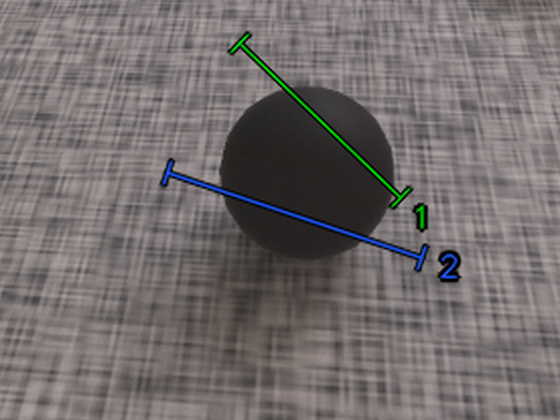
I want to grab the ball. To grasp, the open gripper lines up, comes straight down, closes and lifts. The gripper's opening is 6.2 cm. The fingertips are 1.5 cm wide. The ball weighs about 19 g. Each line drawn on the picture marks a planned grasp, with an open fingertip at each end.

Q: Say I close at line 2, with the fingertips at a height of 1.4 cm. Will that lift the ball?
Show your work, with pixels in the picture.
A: Open fingertips: (167, 172) and (421, 257)
Way in: clear.
The fingers overlap it by 2.5 cm from their tips.
Width at the pads: 3.8 cm
Once gripped, the pads press on it head-on.
Weight: about 19 g
Center of mass: (306, 172), 0.9 cm horizontally from the middle of where it's gripped
The pads can hold that.
Answer: Yes.
